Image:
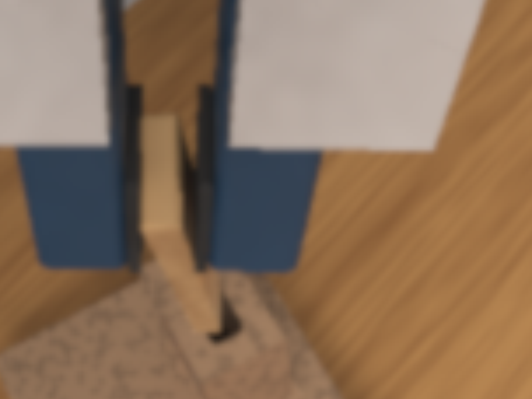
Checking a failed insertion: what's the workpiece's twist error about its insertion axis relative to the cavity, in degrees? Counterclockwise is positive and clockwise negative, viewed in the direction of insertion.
-27°

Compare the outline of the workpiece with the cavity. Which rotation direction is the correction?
Counterclockwise

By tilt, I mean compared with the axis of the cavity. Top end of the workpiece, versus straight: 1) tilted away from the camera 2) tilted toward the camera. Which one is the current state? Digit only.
2

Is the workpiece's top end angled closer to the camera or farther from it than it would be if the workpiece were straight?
It's angled closer to the camera.
